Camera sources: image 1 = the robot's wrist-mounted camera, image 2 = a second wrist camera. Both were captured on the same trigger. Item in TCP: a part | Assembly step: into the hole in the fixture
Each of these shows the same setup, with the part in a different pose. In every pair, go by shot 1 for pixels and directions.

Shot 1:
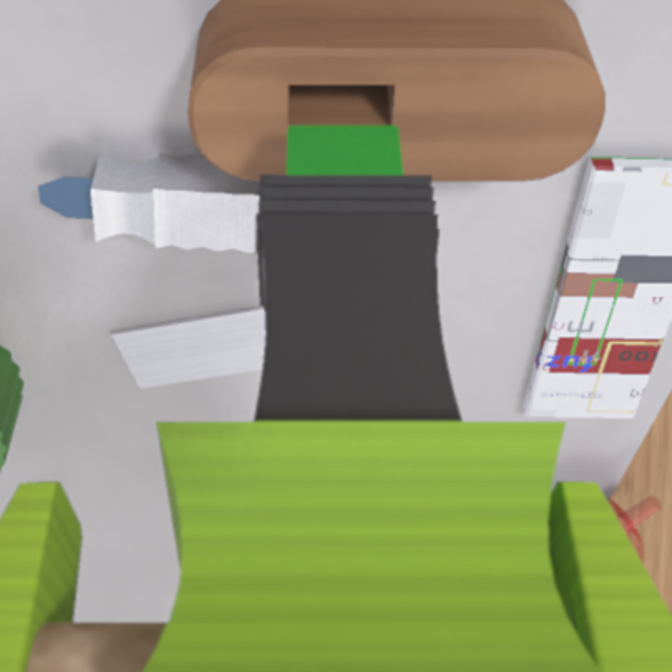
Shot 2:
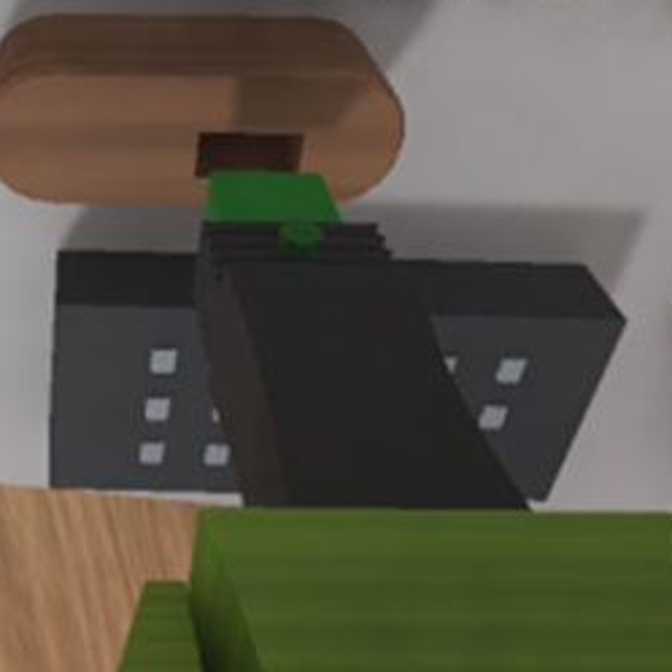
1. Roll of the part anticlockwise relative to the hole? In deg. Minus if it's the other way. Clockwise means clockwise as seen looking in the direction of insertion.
0

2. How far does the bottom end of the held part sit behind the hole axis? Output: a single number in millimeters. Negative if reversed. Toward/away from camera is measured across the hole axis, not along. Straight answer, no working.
0.0

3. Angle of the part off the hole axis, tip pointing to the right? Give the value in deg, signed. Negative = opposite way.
0

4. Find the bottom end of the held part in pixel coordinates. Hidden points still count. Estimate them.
(342,147)

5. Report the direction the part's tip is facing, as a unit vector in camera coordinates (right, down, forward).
[-0.01, -0.69, 0.72]

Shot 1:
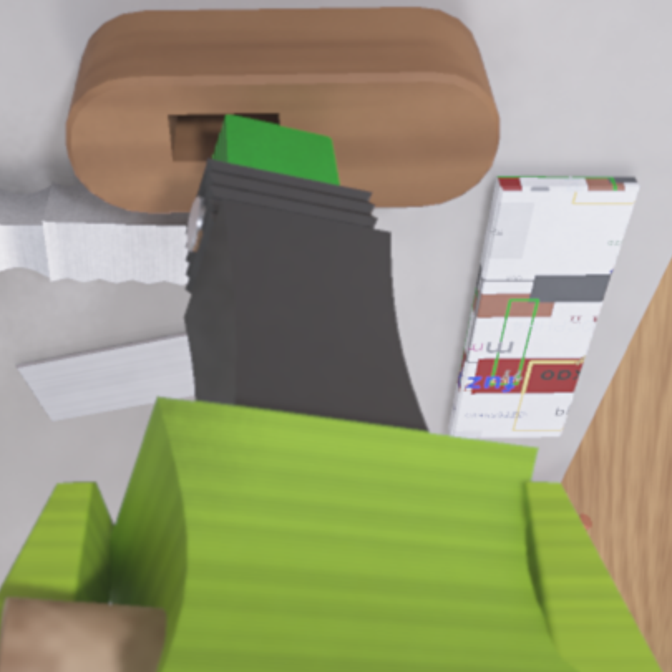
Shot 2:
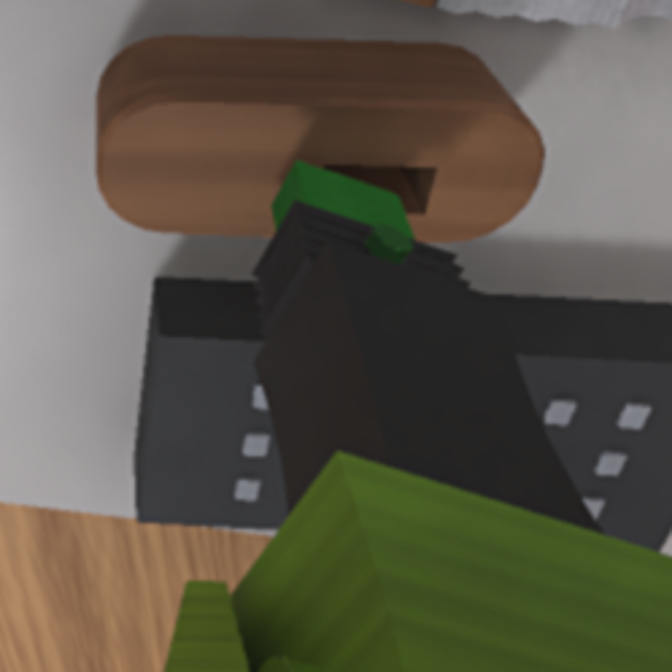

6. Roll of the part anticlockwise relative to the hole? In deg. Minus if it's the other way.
-18

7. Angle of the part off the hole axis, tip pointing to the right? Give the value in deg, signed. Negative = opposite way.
-3

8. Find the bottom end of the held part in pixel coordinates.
(271,146)

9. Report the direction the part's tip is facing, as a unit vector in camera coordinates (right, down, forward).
[-0.10, -0.69, 0.72]

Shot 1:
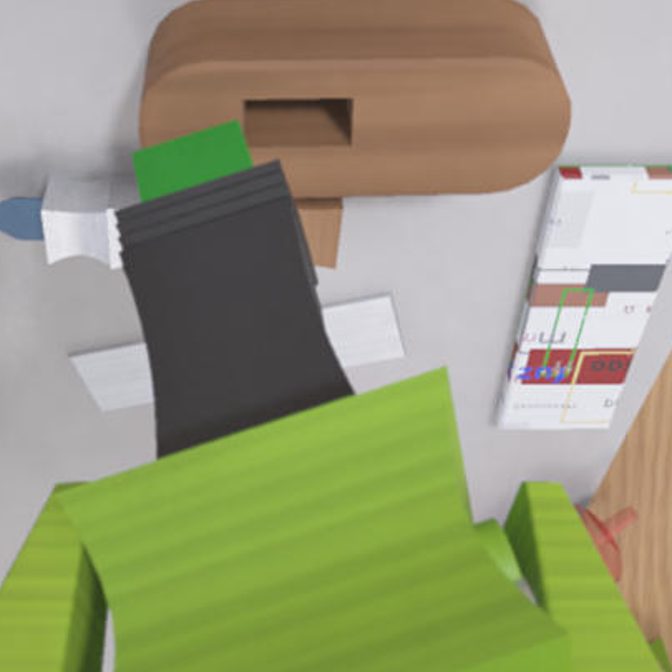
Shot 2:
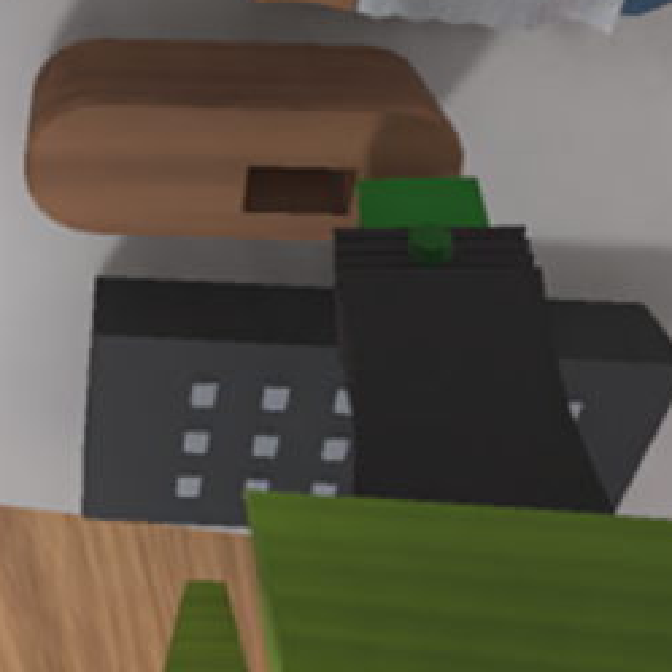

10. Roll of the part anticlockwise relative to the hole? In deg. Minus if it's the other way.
12

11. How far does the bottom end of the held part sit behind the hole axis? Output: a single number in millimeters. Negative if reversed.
2.9

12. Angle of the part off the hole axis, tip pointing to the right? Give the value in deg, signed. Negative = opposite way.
-12

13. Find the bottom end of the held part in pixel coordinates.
(192,156)

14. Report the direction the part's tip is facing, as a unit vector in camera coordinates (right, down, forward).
[-0.24, -0.67, 0.71]
